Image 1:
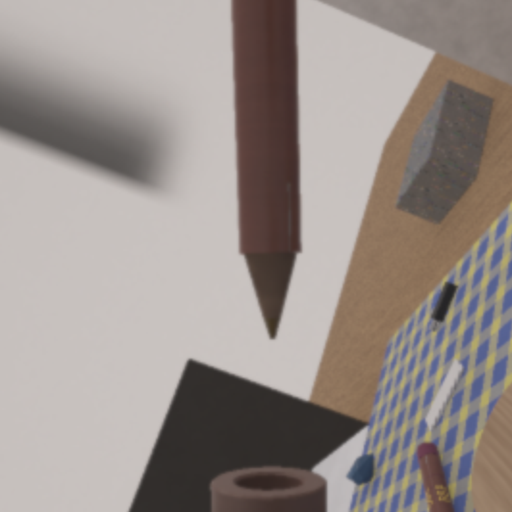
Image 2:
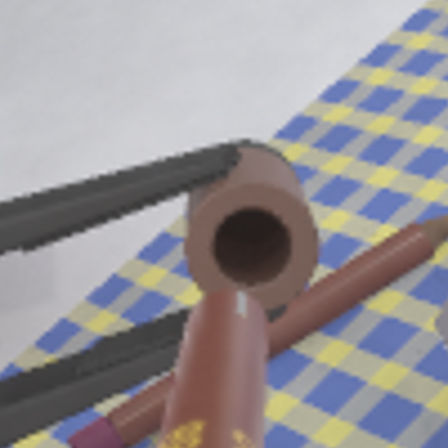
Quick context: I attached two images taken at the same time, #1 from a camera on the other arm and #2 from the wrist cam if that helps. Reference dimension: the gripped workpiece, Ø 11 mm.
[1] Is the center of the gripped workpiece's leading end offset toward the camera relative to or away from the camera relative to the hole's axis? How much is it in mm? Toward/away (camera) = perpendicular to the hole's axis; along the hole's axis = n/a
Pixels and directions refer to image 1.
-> 4.5 mm toward
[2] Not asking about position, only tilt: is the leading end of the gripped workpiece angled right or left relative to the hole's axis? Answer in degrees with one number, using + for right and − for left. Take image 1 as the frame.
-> 1
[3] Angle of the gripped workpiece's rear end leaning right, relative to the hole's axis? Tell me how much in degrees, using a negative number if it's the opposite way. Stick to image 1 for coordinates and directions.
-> -1
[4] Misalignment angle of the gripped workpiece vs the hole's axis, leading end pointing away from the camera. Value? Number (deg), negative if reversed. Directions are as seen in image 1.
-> 3
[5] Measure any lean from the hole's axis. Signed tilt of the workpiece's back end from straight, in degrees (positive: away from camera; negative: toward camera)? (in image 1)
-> -3°
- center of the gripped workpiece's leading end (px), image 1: (272, 338)
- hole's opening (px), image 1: (269, 480)
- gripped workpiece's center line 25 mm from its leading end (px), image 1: (268, 195)
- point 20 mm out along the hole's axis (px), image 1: (268, 375)
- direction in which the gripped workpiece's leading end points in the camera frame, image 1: [0.02, 0.99, 0.14]
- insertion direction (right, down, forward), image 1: [0.00, 1.00, 0.09]
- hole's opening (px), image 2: (252, 248)
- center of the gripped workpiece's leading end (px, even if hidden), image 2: (231, 302)
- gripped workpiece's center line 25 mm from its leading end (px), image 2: (224, 349)
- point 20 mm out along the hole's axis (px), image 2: (256, 275)
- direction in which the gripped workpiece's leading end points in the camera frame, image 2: [0.00, -0.13, 0.99]
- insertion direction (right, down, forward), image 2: [-0.05, -0.13, 0.99]
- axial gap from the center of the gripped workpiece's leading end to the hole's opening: 27.0 mm
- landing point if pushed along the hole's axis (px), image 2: (228, 262)
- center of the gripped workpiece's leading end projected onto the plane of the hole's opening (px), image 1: (273, 486)
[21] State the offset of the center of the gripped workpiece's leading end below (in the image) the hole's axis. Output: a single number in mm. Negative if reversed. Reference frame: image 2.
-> 2.4
